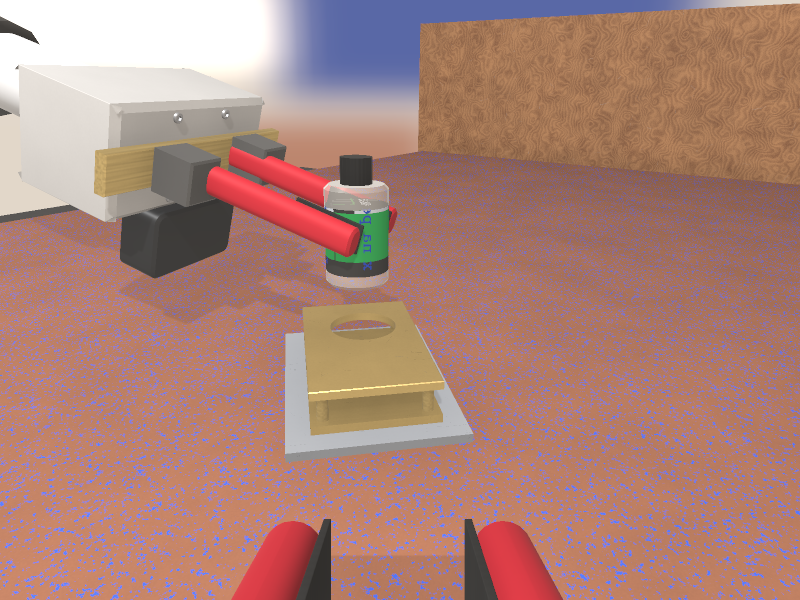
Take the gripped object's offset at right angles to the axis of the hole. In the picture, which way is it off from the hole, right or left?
left

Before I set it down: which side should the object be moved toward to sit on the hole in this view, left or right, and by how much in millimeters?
Right, 2.4 millimeters

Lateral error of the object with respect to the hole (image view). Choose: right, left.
Left

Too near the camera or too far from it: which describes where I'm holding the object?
Too near the camera.

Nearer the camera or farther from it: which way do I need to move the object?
Farther from it.
